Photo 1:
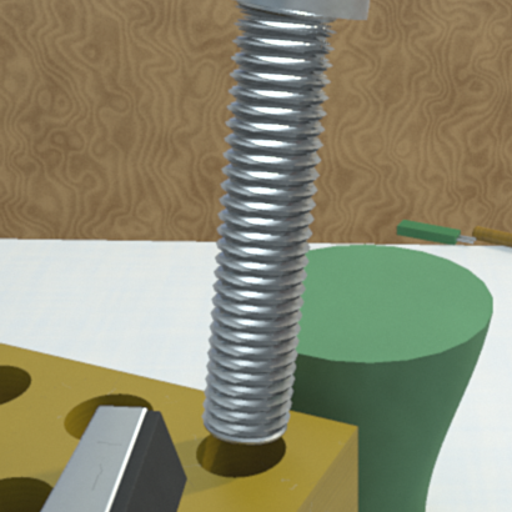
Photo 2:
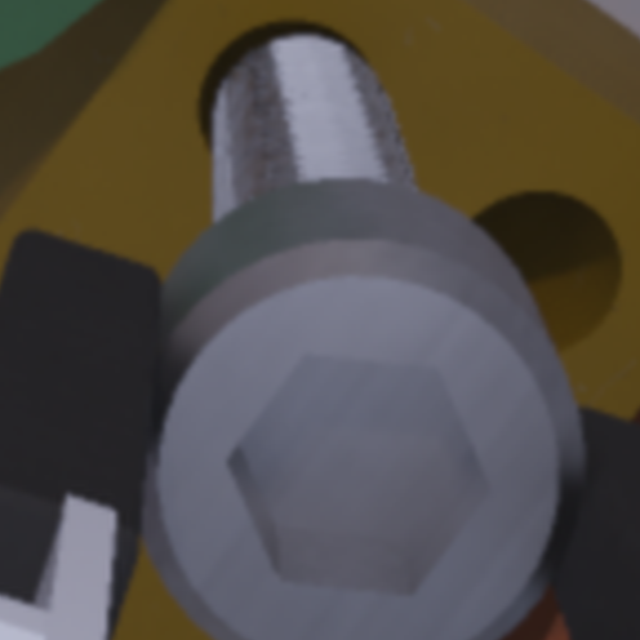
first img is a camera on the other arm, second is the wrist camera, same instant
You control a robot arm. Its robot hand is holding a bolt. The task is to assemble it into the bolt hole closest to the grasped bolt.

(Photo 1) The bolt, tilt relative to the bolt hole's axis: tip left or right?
left
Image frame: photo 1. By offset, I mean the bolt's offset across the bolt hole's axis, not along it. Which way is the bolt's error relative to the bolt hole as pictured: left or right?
Right
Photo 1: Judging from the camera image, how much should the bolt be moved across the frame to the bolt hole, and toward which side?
1.1 mm toward the left
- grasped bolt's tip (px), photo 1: (245, 425)
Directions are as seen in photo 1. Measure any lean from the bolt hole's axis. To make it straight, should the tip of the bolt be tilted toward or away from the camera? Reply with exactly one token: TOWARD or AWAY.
AWAY
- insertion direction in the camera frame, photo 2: [-0.09, -0.19, 0.98]
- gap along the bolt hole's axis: 5.9 mm
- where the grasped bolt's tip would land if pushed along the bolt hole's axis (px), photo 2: (294, 96)
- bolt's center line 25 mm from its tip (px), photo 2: (312, 185)
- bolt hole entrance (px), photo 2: (288, 106)
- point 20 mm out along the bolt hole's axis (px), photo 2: (316, 192)
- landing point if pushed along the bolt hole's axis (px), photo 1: (247, 450)
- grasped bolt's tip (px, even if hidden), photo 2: (302, 119)
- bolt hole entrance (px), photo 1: (241, 450)
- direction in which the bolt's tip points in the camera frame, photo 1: [-0.17, 0.91, 0.38]
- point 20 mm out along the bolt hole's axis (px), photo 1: (234, 360)
